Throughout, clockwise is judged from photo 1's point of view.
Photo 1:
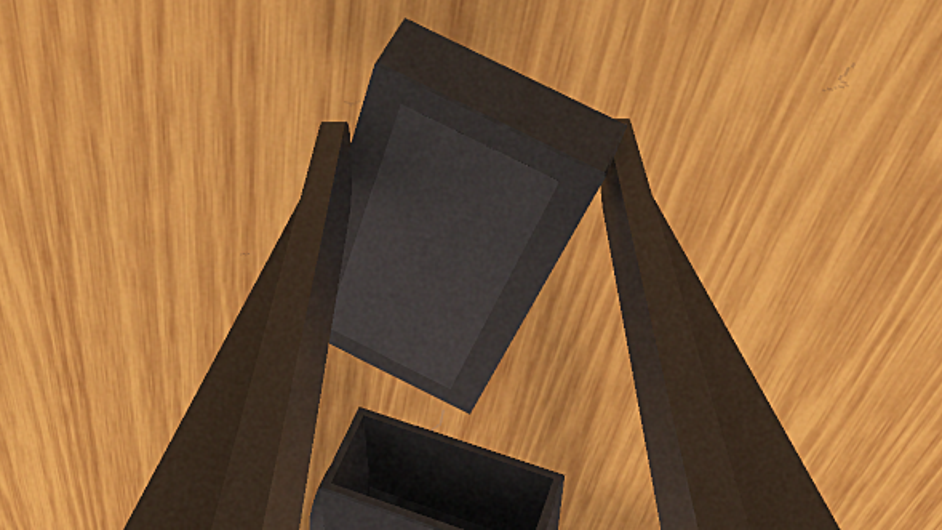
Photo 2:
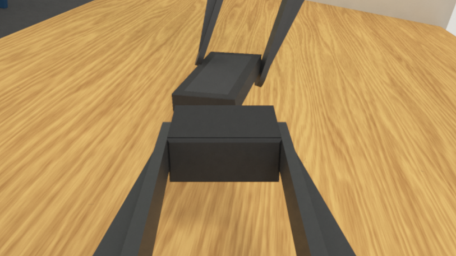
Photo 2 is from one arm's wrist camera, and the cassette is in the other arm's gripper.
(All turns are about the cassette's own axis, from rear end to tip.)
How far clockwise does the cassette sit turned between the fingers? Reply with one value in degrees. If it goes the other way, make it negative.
+23
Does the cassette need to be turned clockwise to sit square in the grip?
no
